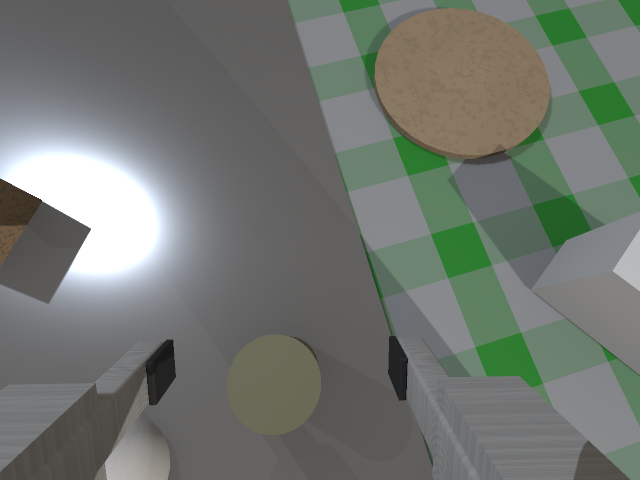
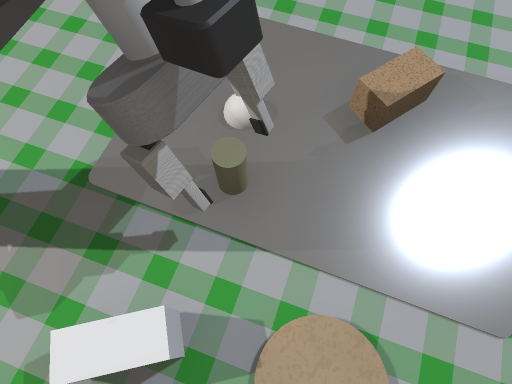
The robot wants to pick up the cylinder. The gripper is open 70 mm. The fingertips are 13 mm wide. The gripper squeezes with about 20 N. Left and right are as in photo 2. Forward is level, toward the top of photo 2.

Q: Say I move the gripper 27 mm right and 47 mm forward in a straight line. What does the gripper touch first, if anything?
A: The cylinder
